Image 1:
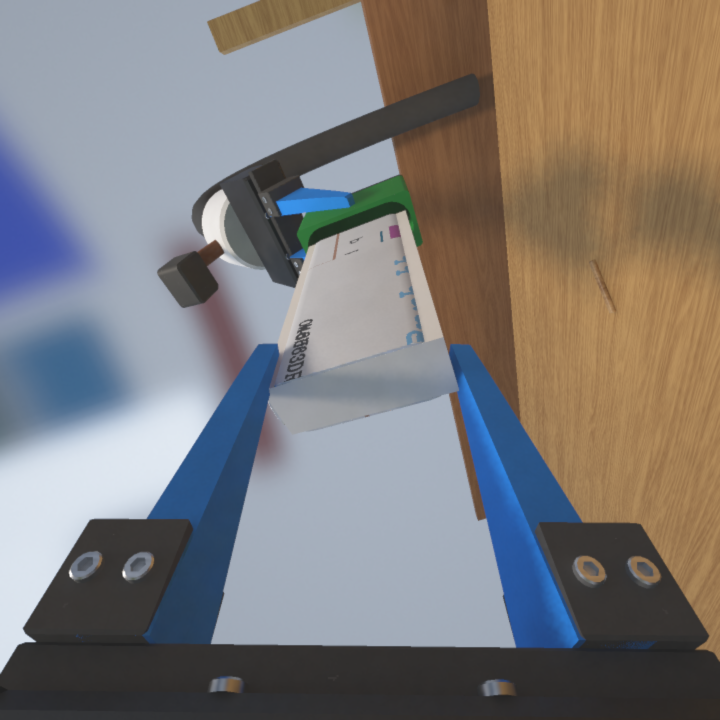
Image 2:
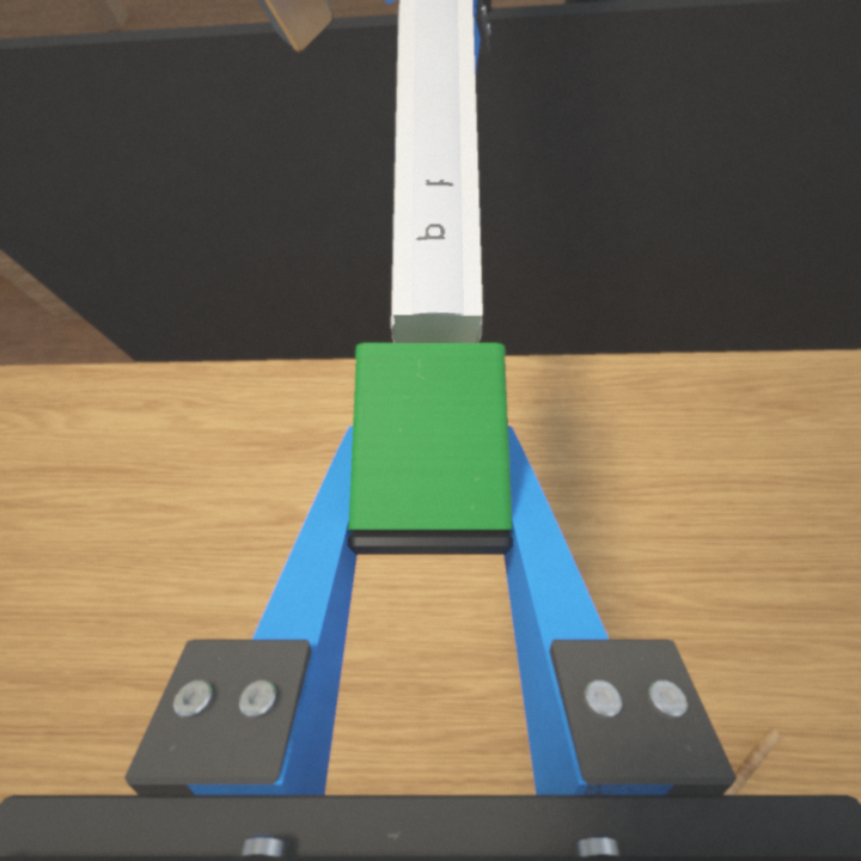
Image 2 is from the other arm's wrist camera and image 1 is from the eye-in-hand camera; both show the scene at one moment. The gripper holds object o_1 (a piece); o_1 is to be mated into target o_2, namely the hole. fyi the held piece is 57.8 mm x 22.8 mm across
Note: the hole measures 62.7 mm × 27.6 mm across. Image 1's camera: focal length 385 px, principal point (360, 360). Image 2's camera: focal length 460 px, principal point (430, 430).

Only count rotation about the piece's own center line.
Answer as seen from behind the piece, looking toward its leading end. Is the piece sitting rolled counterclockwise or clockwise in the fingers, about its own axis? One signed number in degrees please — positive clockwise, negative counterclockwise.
-21
